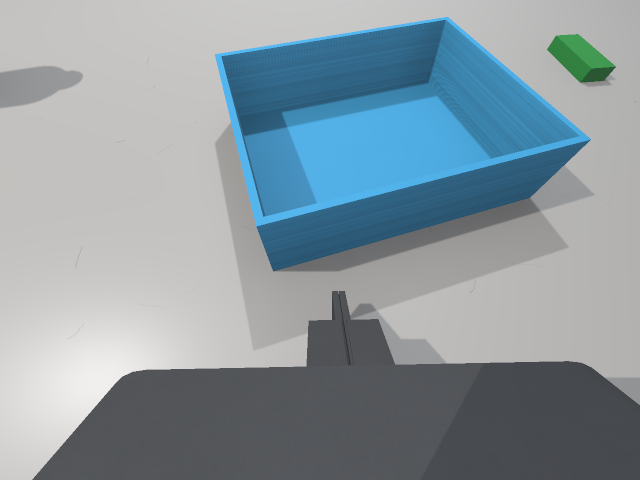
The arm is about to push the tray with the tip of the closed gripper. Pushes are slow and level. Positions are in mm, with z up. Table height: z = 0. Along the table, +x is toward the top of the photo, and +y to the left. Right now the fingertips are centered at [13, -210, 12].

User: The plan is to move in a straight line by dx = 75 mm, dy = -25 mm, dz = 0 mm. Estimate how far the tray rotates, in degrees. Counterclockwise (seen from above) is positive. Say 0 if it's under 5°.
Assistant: 0

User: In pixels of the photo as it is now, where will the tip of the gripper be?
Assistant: [373, 193]

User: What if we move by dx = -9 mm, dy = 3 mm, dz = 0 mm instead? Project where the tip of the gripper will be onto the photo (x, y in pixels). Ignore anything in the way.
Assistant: [333, 326]

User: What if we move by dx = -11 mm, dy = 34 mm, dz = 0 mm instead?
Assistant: [270, 331]
